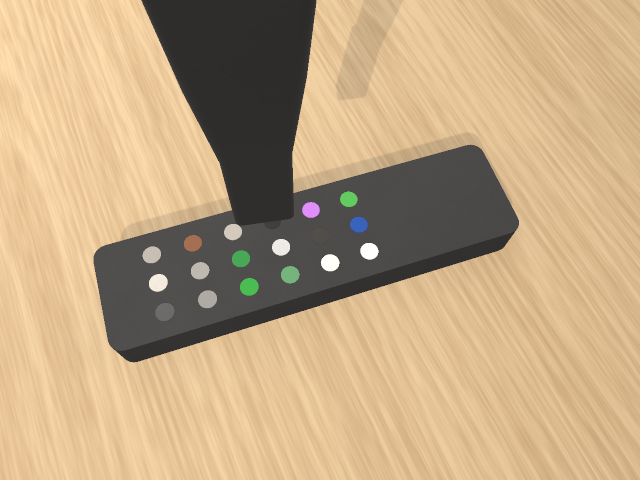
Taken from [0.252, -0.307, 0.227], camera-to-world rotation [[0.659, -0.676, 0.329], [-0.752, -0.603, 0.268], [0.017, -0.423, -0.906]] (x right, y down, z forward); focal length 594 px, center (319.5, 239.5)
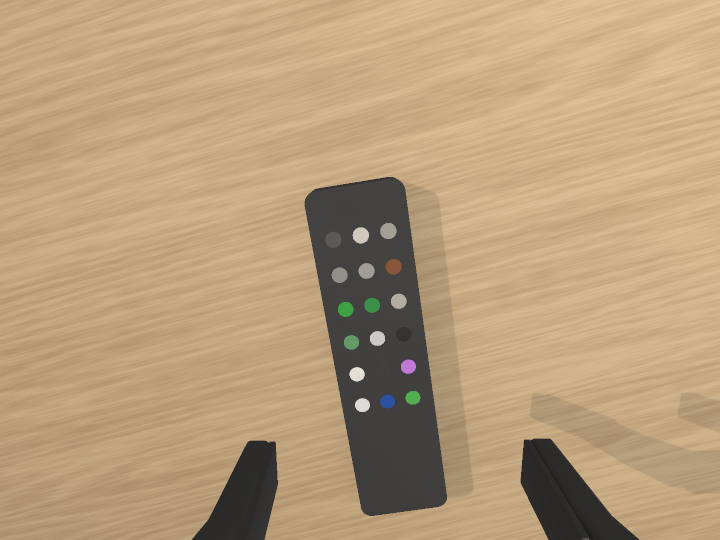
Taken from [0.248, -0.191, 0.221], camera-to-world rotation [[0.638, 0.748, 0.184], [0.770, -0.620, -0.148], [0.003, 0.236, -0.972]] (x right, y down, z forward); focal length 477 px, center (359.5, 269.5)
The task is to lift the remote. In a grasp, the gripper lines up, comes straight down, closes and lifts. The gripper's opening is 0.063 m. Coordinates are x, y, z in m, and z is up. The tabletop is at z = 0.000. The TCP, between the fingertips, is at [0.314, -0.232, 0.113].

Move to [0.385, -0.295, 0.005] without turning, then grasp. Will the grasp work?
No

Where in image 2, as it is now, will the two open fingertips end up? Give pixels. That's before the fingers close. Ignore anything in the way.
[312, 491] and [432, 491]

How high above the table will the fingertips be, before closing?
0.005 m

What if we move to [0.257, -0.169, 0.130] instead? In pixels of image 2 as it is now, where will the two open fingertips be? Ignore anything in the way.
[309, 114] and [657, 112]

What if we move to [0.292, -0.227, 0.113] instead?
[236, 393] and [490, 391]

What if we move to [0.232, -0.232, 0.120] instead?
[12, 223] and [310, 220]
